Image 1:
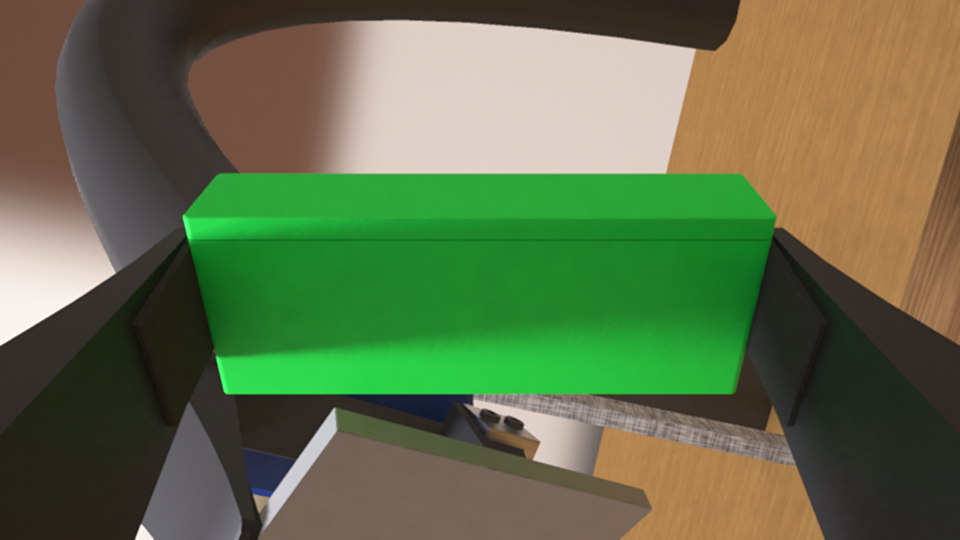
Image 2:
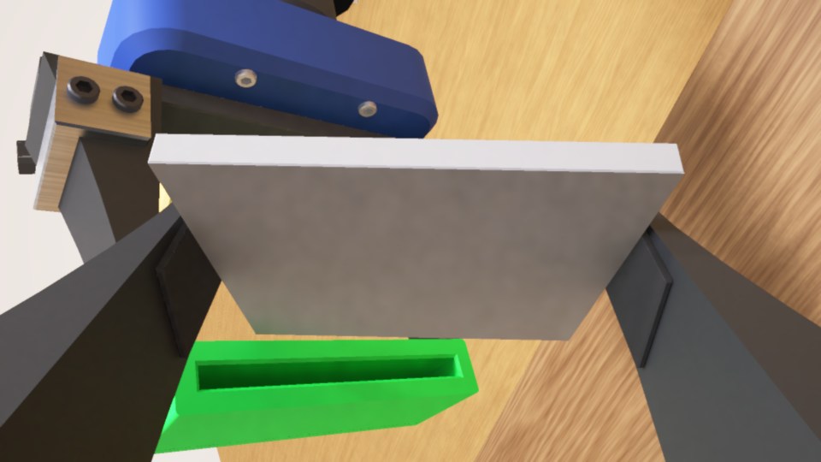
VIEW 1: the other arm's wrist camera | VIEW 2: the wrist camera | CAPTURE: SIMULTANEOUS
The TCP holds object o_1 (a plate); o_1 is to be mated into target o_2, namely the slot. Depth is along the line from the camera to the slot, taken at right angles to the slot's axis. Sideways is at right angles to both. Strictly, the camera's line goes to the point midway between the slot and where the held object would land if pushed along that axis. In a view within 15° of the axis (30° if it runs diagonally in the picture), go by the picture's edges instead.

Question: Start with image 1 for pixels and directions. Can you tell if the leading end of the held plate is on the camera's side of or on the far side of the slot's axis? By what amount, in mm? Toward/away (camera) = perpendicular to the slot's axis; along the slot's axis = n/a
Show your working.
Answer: Image 1: leading end at [513, 463], slot at [479, 363]
Image 2: leading end at [412, 327], slot at [346, 370]
Let g be the gap along the axis, d the offset away from image 1's camera, and s the offset to the right in image 1
s ≈ 5.2 mm
In image 1 it looks 15.4 mm out along the axis: 0.79 g - 0.61 d + 0.02 s = 15.4
In image 2 it looks 1.0 mm across the axis (down is positive): 0.89 d + 0.46 s = 1.0
Solving: g = 18.2 mm, d = -1.6 mm
Answer: 1.6 mm to the camera's side
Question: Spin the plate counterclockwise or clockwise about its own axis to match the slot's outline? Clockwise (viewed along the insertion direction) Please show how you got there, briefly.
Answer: Across its leading end, its midline runs from [509, 453] to [516, 474]
Matched to the slot, that would run from [512, 454] to [514, 473]
So it's rolled about 15° clockwise
Answer: Counterclockwise
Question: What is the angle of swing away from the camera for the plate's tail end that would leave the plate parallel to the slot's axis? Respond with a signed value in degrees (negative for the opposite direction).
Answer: +2
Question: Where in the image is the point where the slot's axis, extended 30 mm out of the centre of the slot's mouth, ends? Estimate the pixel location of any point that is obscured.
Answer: [479, 508]
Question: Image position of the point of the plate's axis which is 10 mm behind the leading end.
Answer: [477, 502]
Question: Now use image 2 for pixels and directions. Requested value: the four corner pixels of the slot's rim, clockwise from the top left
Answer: [198, 364], [455, 356], [460, 375], [200, 388]
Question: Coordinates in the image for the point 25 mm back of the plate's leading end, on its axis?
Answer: [413, 271]
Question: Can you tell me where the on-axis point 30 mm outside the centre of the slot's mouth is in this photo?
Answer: [427, 309]
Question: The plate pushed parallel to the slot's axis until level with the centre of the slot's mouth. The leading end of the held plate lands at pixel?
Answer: [366, 361]
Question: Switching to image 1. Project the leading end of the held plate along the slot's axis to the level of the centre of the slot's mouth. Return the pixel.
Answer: [516, 370]
